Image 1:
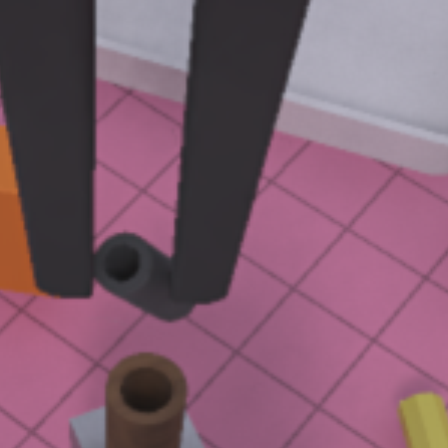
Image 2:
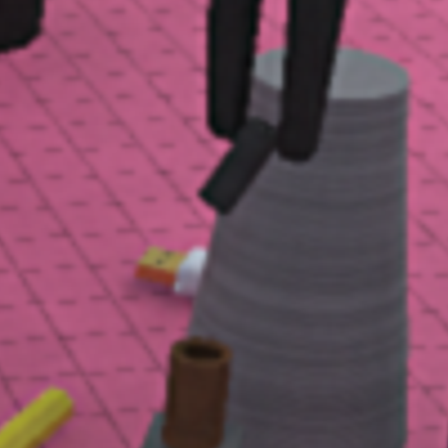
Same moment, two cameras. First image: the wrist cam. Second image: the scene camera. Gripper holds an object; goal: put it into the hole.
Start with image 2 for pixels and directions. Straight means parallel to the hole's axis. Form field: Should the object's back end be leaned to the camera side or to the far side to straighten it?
The back end should be leaned 8° to the camera side.

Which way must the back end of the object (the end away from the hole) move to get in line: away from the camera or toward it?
Toward it

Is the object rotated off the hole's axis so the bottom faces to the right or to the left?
left

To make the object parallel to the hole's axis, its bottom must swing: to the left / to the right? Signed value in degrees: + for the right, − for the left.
29

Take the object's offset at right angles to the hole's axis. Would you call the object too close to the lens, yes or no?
No

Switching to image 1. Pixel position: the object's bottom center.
[171, 293]

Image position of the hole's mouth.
[146, 387]

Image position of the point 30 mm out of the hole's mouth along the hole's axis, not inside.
[155, 272]

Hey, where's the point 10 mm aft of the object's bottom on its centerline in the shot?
[144, 277]

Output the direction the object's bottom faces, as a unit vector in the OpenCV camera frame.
[0.34, 0.15, 0.93]

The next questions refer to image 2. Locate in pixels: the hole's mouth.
[201, 350]

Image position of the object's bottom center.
[212, 204]

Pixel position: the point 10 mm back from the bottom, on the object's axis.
[243, 161]

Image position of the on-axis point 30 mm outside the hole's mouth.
[215, 206]

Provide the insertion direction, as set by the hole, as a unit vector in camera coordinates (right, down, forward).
[-0.02, 0.89, 0.46]

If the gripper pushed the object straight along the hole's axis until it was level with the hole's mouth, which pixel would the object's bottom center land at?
[198, 343]

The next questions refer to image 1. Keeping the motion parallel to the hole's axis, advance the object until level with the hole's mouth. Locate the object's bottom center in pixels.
[161, 402]

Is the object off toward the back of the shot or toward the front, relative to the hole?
Toward the front
